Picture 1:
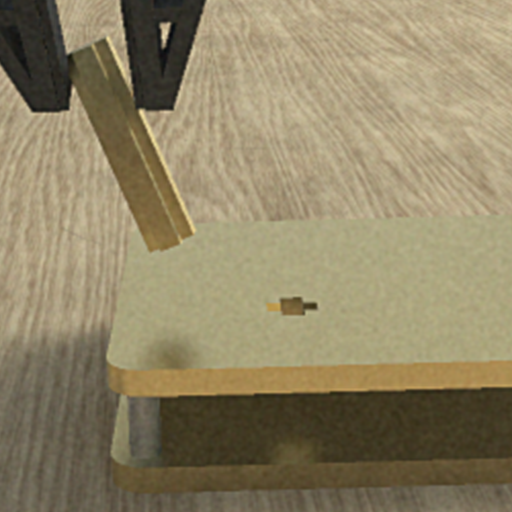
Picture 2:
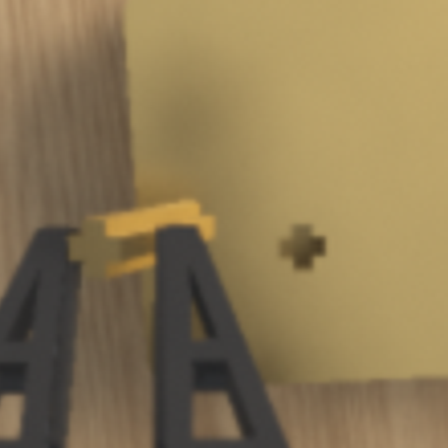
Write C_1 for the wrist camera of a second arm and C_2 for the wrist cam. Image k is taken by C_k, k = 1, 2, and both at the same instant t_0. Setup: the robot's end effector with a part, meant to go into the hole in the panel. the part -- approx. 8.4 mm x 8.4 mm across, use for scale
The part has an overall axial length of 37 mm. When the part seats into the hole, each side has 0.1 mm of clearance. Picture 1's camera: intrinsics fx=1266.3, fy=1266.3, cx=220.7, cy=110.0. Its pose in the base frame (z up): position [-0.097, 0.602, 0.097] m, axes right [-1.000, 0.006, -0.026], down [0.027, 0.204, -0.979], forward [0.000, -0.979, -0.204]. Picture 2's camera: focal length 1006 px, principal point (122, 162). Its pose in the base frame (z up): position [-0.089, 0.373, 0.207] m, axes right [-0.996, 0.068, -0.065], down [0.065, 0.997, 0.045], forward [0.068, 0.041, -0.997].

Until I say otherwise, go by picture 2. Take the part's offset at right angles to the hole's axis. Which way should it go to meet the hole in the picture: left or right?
Right

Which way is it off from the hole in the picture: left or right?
Left

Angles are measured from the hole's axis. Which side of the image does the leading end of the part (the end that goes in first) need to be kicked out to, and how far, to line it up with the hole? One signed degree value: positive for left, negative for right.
21.8°

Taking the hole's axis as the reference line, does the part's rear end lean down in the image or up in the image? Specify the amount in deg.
0.7° up

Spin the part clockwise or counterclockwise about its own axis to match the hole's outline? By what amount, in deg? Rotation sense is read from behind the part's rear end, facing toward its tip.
2.4° counterclockwise

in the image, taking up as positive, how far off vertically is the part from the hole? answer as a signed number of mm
+4.8 mm

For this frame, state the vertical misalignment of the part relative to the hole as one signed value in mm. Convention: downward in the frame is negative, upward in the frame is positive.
+4.8 mm

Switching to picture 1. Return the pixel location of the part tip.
(172, 241)

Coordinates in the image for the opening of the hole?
(292, 306)

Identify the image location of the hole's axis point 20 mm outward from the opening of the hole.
(290, 193)

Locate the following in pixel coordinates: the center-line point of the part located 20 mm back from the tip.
(125, 137)

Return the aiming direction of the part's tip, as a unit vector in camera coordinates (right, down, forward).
[0.39, 0.91, 0.15]

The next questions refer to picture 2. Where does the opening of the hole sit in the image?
(302, 247)

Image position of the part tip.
(190, 226)

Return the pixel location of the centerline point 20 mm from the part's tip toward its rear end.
(143, 237)

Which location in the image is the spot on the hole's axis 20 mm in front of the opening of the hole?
(316, 262)

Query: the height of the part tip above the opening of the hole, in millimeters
10.2

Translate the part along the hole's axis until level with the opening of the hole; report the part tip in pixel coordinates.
(190, 220)

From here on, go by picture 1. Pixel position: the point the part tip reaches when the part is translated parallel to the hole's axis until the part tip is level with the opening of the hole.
(174, 296)

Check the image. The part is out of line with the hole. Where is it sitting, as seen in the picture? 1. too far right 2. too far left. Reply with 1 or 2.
2

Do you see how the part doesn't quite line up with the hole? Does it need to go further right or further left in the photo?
It needs to go further right.
